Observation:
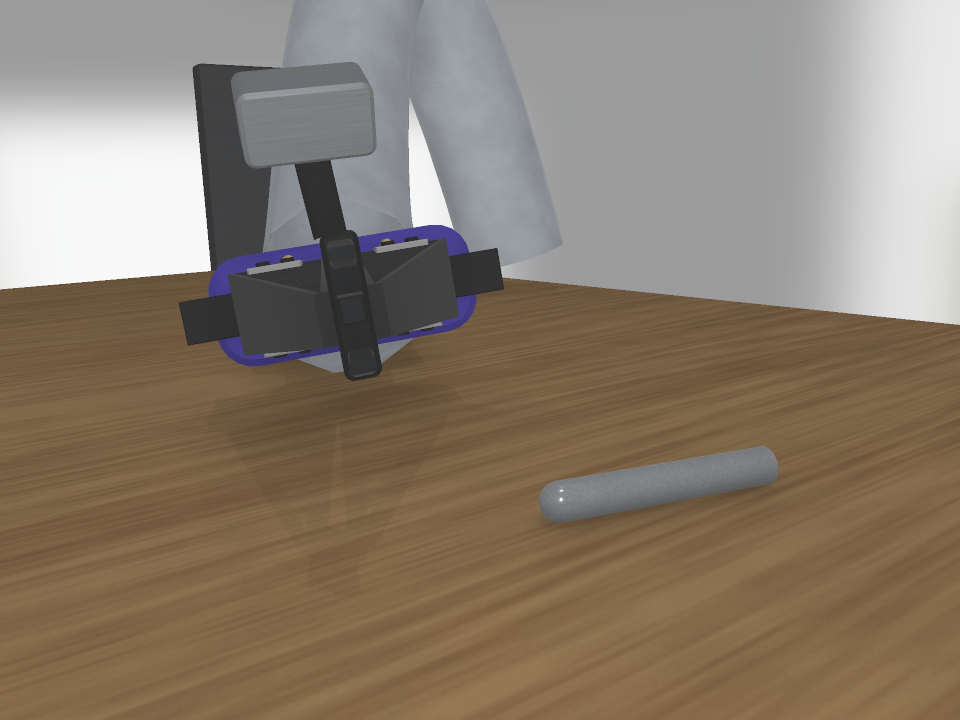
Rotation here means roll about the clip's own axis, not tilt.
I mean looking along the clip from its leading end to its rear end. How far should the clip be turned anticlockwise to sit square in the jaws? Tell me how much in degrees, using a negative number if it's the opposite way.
0
